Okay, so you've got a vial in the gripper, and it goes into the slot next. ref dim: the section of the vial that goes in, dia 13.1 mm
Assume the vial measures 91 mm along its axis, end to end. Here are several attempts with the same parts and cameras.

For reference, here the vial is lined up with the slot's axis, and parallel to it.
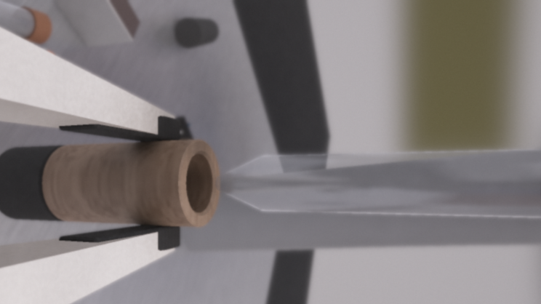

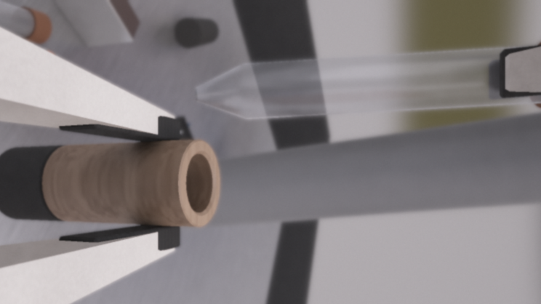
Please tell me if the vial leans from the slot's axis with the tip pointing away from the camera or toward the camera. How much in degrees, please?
20° toward
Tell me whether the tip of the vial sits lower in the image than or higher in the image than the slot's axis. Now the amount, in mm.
21.6 mm higher
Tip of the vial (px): (196, 94)
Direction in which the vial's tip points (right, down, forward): [-1.00, 0.05, 0.06]

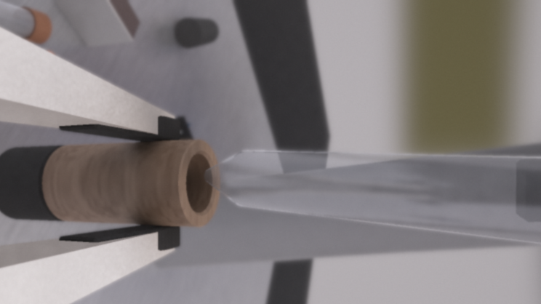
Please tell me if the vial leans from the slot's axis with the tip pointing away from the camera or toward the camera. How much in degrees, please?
17° away
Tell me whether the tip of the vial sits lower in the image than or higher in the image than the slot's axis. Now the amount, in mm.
1.9 mm higher
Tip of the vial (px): (208, 175)
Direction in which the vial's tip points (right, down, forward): [-0.76, -0.06, 0.65]

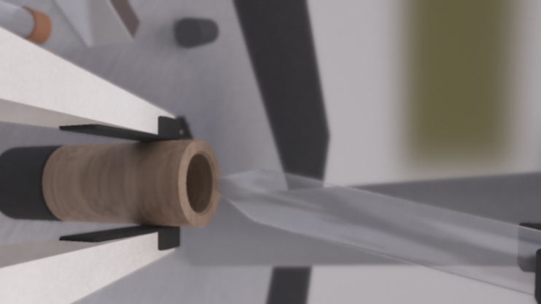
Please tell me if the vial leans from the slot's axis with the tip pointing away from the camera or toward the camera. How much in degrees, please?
2° toward
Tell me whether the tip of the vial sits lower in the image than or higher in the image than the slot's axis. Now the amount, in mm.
0.2 mm lower
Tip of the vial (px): (217, 184)
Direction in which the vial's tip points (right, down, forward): [-0.91, -0.22, 0.35]

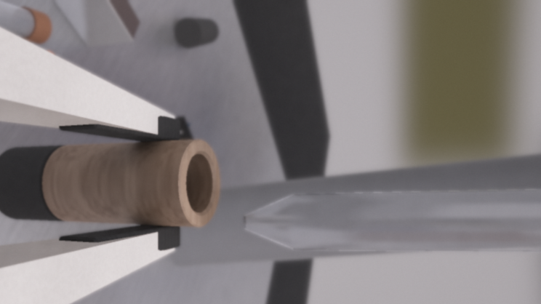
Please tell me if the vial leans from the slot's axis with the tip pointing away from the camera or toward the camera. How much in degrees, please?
10° toward
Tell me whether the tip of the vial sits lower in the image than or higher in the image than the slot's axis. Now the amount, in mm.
9.3 mm lower
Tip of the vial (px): (244, 222)
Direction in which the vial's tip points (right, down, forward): [-0.97, 0.02, 0.22]

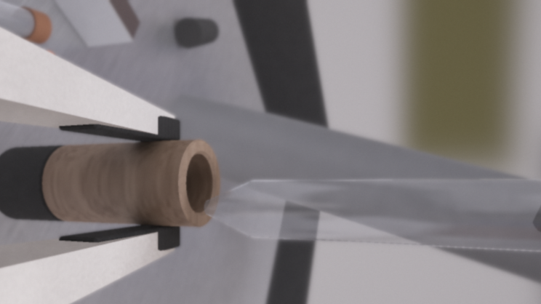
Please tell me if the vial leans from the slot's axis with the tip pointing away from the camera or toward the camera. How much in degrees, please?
0°
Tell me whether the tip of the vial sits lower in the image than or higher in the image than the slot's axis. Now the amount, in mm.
5.9 mm lower
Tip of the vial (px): (207, 207)
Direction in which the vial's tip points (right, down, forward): [-0.92, 0.00, 0.39]
